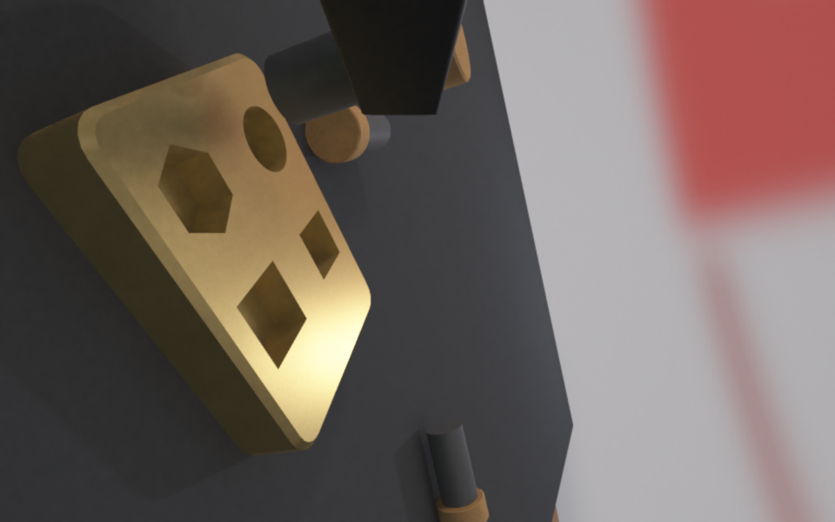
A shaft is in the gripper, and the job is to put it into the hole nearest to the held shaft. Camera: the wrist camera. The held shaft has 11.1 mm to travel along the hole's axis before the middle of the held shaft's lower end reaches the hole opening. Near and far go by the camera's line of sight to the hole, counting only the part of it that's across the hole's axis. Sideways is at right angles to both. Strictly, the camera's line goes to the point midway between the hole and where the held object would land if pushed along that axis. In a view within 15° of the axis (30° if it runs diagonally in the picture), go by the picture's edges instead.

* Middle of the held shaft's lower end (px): (286, 90)
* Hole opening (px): (266, 139)
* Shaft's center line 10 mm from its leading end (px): (324, 76)
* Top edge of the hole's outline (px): (251, 106)
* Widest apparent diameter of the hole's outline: 71 px
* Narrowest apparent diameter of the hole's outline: 35 px
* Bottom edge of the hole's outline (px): (280, 171)
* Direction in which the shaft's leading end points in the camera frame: [-0.93, 0.20, 0.32]
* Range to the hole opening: 12.7 cm
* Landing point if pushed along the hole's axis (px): (246, 105)
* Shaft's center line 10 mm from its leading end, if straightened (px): (324, 75)
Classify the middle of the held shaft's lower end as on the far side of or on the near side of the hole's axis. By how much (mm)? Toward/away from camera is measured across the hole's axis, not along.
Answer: 1.9 mm to the near side
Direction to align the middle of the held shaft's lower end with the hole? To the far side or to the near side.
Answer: Far side
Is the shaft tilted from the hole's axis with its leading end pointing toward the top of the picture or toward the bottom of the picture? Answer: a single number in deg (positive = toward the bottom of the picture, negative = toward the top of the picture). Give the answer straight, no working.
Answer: -0.9
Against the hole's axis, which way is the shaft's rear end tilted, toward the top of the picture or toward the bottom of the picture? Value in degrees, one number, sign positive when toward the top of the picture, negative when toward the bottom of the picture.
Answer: -0.9
